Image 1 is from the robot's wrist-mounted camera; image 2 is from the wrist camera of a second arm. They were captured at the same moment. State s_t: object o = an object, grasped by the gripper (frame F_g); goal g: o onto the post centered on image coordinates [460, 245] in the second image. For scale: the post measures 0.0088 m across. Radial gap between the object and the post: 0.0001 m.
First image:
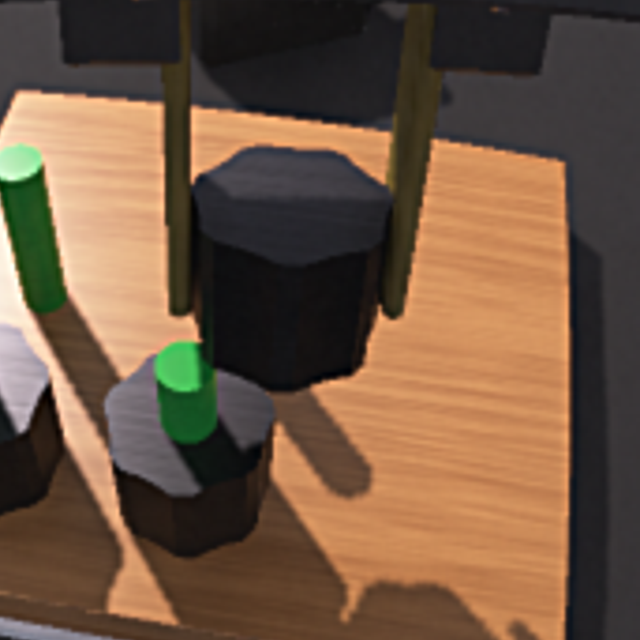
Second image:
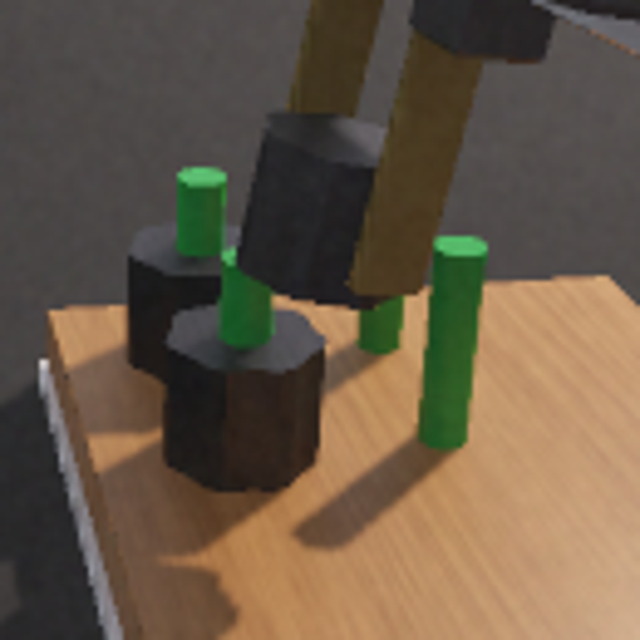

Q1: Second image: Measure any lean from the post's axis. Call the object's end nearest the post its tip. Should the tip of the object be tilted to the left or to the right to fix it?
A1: The tip should be tilted to the right.

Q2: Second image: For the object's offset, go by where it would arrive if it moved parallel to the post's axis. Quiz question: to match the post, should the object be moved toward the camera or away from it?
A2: Away from it

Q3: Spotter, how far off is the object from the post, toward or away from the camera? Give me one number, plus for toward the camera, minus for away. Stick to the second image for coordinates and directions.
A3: +21.8 mm

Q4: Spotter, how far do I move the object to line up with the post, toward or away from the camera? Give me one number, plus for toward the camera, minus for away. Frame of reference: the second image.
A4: -21.8 mm

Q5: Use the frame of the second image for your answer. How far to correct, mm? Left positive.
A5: -22.7 mm

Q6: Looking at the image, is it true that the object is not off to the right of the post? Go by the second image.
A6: Yes

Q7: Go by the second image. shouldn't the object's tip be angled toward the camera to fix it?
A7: no

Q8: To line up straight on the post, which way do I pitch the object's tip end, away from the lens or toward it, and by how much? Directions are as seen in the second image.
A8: Away from the lens, 4°
